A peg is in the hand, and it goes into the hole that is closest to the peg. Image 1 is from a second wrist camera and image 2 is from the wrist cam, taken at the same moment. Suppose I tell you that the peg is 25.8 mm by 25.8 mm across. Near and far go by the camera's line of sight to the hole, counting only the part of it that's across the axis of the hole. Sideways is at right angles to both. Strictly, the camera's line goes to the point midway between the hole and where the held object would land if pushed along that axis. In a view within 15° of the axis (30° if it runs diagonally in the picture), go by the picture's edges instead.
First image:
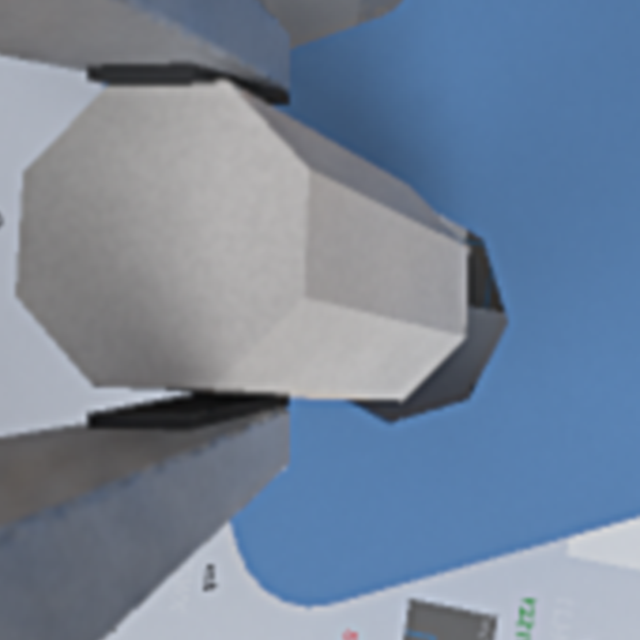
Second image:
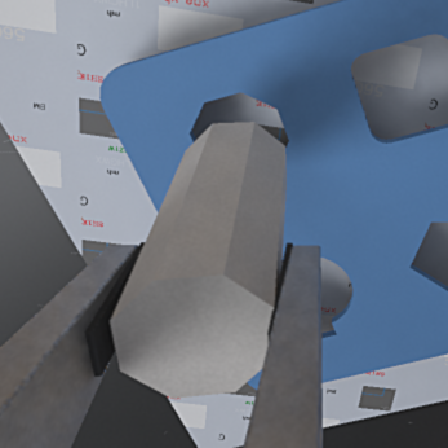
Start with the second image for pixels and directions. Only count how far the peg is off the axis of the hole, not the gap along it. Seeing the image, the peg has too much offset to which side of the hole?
The right

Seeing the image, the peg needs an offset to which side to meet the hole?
The left

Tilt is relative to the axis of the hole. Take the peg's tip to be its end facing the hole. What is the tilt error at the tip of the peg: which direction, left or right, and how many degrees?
Left, 5°

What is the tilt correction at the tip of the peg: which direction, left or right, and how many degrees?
Right, 5°

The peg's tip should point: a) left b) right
b

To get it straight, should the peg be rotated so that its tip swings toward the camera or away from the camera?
Toward the camera
